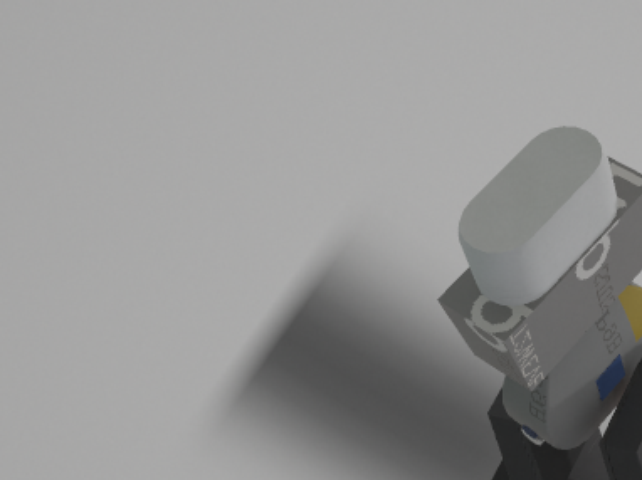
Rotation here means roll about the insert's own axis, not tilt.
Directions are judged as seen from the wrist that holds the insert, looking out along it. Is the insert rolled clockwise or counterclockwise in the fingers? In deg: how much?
17° counterclockwise

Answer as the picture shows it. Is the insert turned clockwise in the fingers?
Yes
